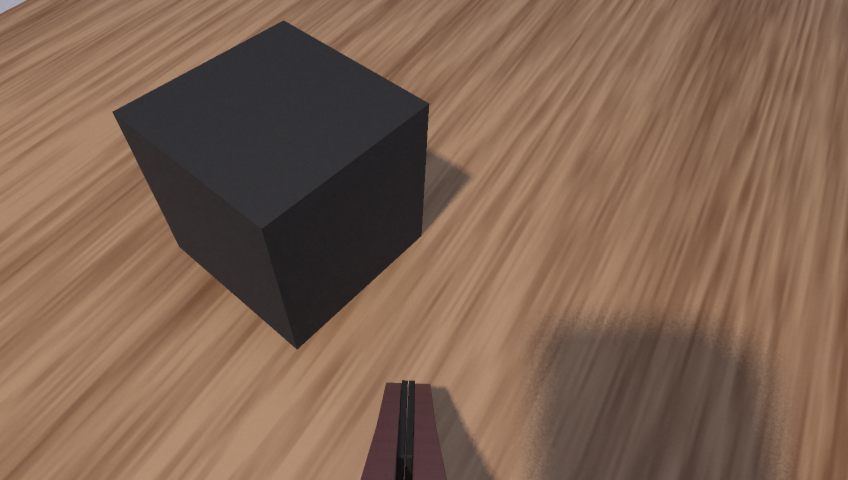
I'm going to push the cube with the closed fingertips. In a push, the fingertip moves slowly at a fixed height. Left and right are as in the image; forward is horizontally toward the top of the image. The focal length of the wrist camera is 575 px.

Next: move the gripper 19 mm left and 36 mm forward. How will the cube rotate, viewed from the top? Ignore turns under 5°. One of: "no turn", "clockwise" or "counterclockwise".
no turn

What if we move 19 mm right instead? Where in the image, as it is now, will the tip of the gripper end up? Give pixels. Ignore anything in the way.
(497, 402)

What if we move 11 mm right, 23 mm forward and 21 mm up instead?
(467, 251)
